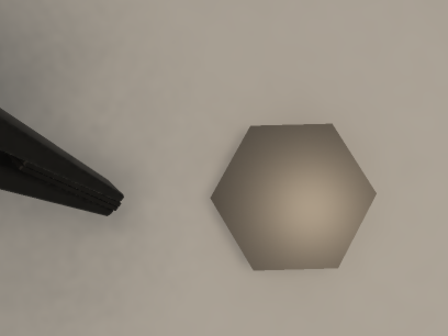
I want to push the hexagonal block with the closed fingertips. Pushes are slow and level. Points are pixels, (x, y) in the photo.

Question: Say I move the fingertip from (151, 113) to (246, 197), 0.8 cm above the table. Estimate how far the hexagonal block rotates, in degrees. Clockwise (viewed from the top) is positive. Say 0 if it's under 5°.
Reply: -11
